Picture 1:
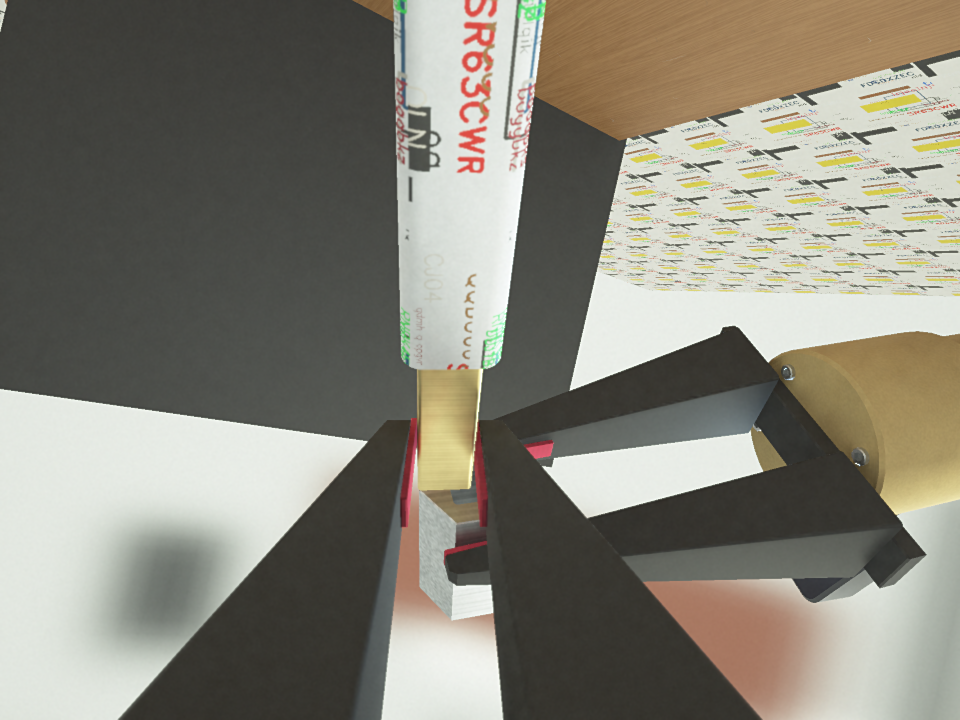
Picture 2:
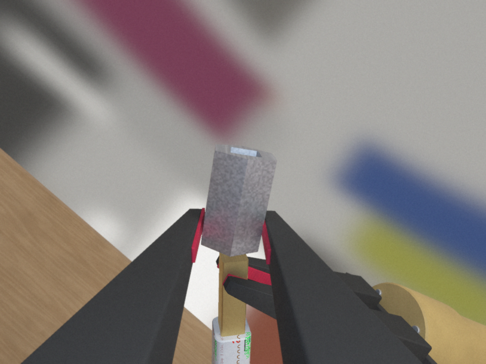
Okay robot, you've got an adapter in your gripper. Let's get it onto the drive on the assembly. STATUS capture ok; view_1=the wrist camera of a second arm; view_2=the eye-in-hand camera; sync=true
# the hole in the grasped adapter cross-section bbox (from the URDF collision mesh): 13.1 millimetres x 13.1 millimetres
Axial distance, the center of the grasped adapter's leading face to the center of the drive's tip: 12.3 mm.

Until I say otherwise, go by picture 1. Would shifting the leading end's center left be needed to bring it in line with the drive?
Yes
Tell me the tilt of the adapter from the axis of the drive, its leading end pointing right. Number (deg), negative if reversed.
-1
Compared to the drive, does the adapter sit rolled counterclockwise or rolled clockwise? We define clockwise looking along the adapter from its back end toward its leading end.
Clockwise
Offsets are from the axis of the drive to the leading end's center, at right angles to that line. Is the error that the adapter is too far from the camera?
Yes
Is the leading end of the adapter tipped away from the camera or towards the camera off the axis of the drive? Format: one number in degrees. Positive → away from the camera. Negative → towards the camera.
+8
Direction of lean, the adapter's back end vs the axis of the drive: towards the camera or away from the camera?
Towards
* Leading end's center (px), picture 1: (473, 482)
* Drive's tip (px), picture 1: (443, 467)
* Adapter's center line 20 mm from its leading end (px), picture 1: (470, 532)
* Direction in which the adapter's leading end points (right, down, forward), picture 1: [0.05, -0.81, -0.59]
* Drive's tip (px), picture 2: (233, 254)
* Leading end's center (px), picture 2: (229, 241)
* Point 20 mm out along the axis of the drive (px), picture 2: (234, 217)
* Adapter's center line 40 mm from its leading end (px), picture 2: (244, 155)
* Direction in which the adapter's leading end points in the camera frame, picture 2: [-0.17, 0.95, 0.27]
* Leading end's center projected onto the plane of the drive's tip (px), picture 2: (228, 264)
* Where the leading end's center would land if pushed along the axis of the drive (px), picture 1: (476, 454)
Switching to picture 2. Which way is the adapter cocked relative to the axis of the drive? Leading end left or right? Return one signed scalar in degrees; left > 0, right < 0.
+8
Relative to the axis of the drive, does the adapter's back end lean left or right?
Right
